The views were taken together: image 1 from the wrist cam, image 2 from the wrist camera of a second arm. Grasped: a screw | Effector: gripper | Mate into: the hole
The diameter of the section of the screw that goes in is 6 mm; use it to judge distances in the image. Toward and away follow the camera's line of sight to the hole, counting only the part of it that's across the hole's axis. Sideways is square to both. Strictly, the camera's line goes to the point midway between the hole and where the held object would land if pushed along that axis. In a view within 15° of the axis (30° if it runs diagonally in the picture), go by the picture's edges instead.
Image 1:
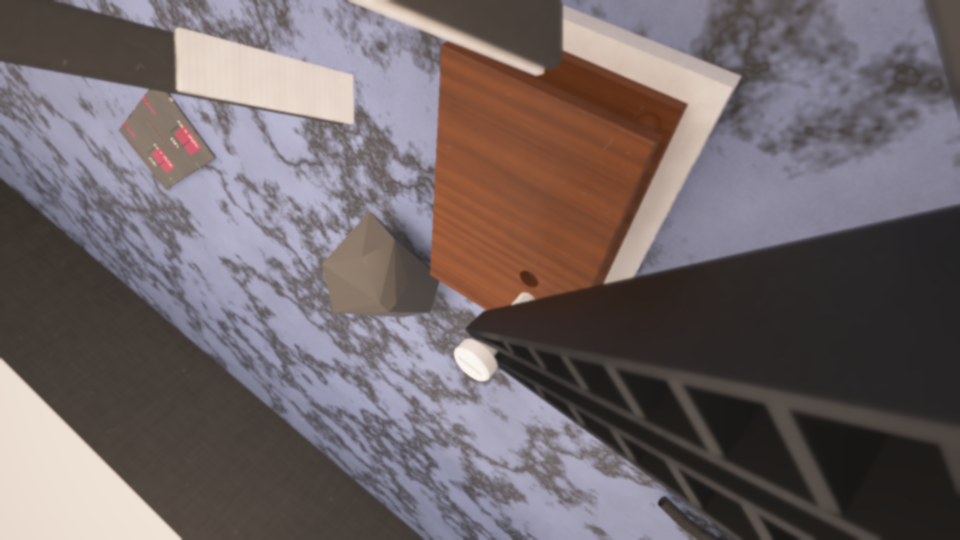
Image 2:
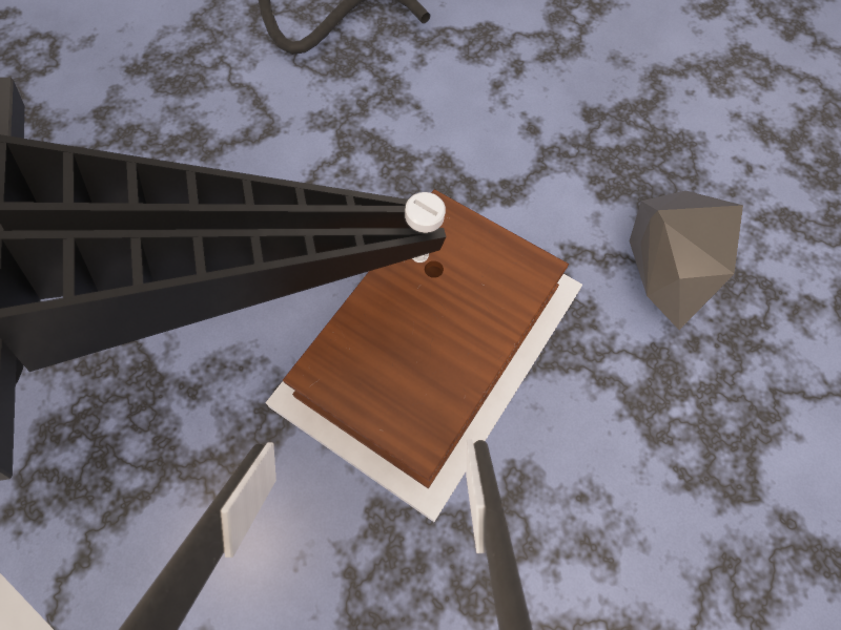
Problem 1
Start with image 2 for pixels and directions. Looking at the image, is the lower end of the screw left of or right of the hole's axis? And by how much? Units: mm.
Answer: left, 5 mm
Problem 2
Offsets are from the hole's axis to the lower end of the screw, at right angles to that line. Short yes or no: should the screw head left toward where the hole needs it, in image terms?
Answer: No
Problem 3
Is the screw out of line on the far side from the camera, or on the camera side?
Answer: On the far side from the camera, 1 mm.
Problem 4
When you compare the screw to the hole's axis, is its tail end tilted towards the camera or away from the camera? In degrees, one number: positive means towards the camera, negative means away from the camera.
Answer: -1
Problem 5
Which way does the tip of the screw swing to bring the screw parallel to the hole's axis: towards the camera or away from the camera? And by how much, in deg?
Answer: away, 1°
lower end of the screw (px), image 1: x=529, y=300
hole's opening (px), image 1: x=528, y=279
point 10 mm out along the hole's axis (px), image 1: x=511, y=300
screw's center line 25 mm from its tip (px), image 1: x=474, y=360
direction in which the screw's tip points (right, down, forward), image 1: [0.61, -0.60, 0.52]
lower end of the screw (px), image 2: x=419, y=255
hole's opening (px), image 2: x=433, y=269
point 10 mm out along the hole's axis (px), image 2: x=434, y=254
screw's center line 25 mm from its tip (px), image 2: x=425, y=211
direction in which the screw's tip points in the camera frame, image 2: [-0.07, 0.41, 0.91]
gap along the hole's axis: 8 mm
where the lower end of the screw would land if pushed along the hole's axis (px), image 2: x=419, y=266
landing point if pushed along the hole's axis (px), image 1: x=543, y=283
